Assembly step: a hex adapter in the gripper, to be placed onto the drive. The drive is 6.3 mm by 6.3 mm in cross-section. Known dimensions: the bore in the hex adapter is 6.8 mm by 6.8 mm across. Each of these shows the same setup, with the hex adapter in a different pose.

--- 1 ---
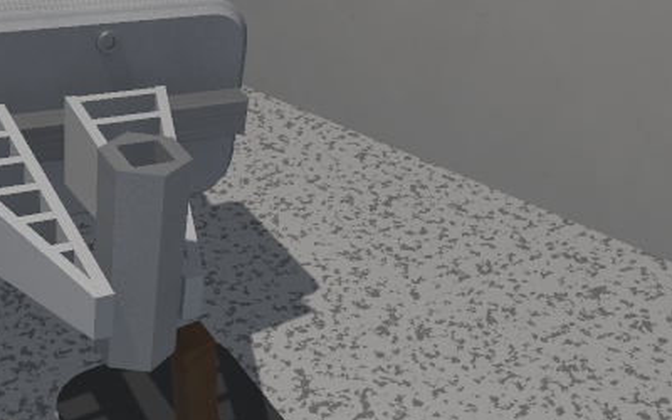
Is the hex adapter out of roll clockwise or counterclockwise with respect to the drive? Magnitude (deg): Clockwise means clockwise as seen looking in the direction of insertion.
clockwise, 1°
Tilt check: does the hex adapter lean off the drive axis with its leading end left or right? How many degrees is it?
left, 8°
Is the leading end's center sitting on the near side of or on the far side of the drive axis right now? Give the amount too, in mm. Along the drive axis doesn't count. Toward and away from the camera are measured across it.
near side, 3.9 mm
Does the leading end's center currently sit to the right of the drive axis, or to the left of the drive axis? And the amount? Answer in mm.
left, 10.1 mm
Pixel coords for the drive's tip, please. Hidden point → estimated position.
(191, 336)

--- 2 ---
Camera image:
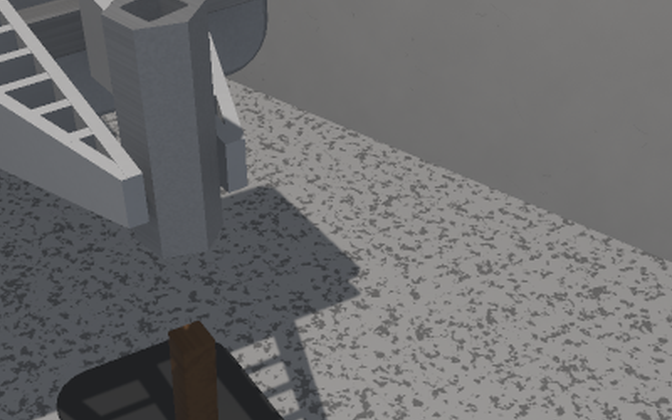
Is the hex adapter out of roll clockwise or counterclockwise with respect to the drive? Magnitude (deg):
counterclockwise, 13°
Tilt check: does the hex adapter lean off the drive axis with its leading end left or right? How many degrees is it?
right, 2°
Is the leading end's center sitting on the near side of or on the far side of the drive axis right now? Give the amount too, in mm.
near side, 2.3 mm
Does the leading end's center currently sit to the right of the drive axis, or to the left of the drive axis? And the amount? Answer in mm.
left, 0.8 mm
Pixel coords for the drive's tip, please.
(191, 336)

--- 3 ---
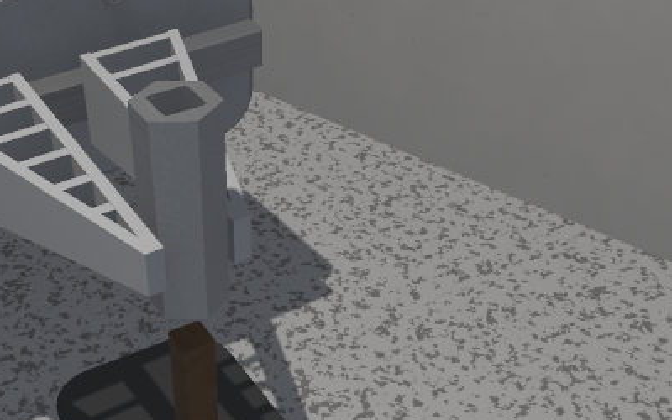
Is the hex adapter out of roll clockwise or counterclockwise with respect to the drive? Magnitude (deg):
0°
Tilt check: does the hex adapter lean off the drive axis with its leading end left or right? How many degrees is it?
0°
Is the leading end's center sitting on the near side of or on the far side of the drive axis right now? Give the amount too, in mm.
far side, 0.2 mm
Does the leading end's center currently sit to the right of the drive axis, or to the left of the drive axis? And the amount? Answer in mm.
left, 0.1 mm
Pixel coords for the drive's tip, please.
(191, 336)

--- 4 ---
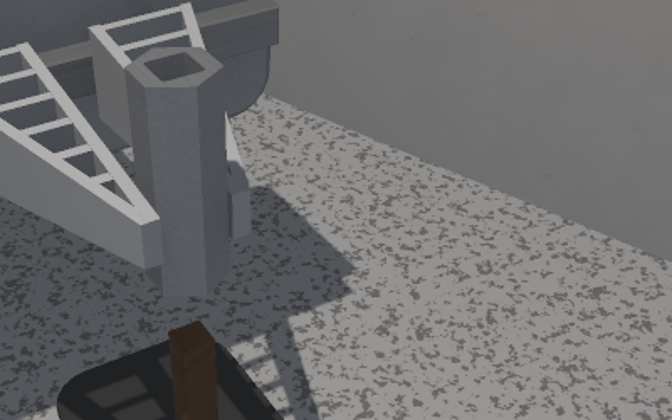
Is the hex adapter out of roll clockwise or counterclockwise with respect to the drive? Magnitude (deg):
0°
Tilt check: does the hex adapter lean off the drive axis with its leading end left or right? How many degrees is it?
0°
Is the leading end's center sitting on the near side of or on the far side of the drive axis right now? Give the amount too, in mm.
0.0 mm
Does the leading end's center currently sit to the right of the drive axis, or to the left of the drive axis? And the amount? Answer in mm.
0.0 mm
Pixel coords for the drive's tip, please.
(191, 336)

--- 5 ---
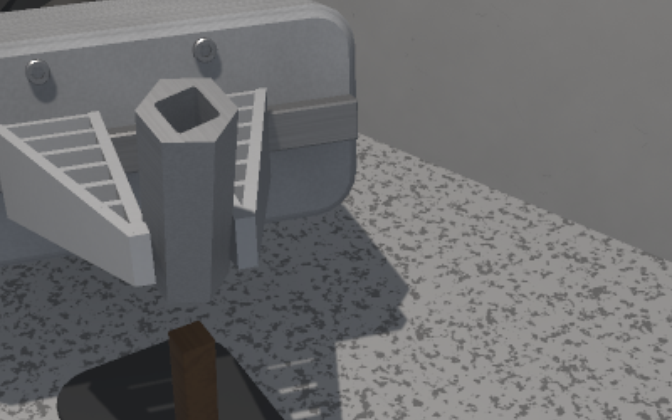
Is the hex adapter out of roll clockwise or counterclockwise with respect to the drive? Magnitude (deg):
counterclockwise, 5°
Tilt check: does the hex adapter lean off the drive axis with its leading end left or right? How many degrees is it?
left, 2°
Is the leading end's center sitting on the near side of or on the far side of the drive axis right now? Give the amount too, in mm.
far side, 1.2 mm
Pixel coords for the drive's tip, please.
(191, 336)

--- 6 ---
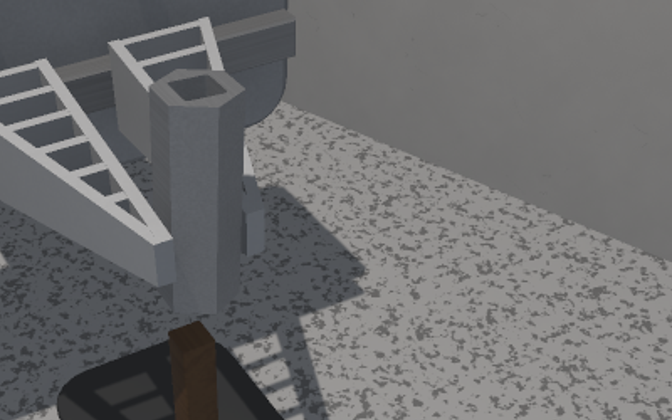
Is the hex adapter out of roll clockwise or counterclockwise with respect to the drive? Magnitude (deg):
clockwise, 1°
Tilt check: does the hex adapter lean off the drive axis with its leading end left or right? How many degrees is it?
left, 2°
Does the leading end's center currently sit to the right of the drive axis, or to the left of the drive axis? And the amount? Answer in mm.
right, 1.5 mm
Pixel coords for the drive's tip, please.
(191, 336)

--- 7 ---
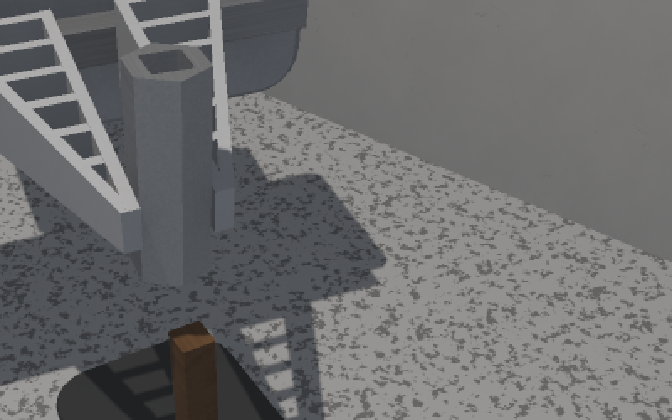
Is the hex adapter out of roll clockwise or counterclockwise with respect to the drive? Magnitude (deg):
clockwise, 7°
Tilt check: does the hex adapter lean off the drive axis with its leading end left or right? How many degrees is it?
left, 3°
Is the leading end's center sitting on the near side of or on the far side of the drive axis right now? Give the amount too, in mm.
far side, 6.0 mm
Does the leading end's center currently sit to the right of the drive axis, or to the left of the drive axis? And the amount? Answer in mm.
left, 2.8 mm
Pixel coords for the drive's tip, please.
(191, 336)

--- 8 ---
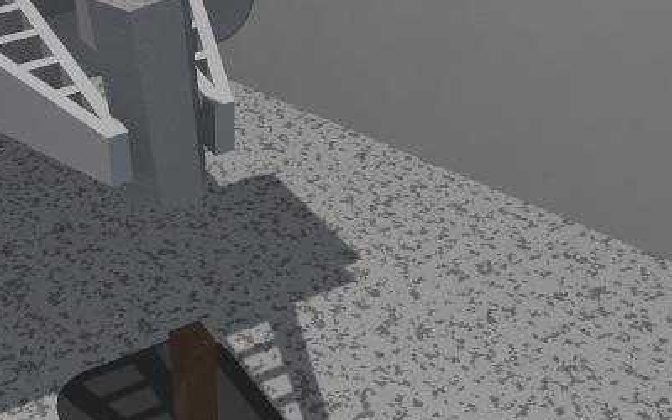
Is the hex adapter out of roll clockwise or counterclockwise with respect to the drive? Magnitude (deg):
counterclockwise, 28°
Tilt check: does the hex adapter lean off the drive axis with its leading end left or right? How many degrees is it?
right, 3°
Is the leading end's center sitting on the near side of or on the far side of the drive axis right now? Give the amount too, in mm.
far side, 5.0 mm
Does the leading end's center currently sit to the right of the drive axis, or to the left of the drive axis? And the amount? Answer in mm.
left, 2.2 mm
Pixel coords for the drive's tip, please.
(191, 336)
